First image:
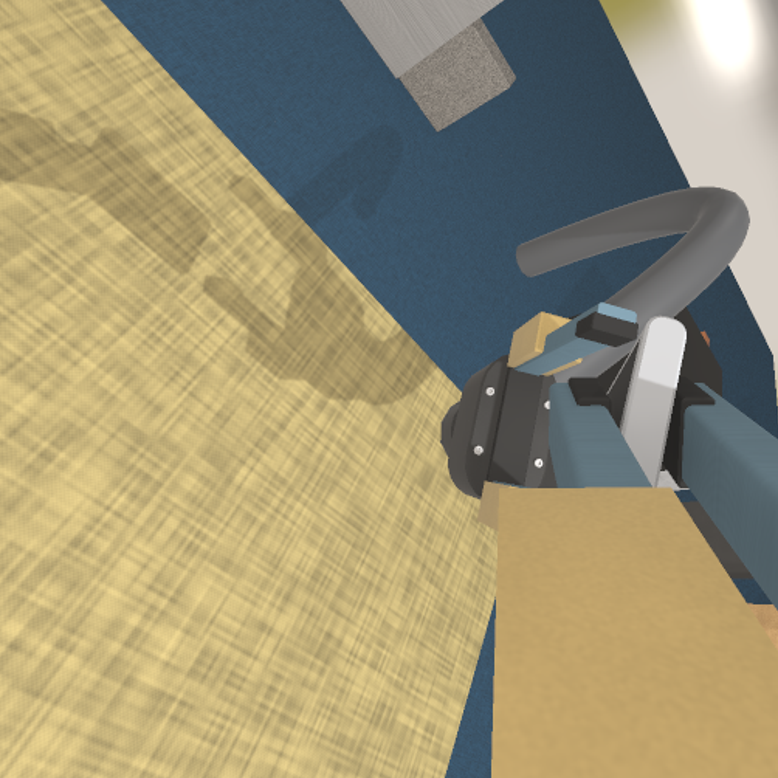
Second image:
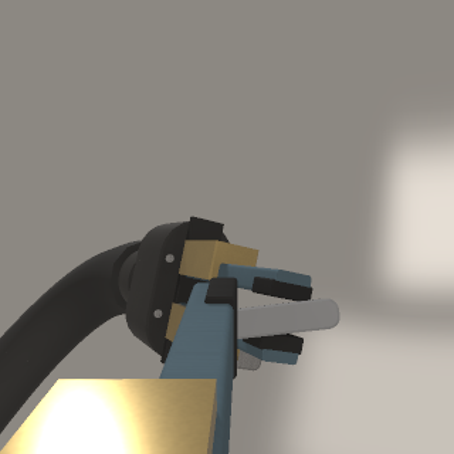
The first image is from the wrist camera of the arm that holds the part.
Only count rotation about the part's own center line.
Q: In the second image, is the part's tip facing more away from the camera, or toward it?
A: toward
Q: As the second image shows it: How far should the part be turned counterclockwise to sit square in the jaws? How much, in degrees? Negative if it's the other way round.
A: -18
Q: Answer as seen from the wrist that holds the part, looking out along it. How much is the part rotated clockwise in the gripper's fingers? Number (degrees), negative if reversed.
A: 18
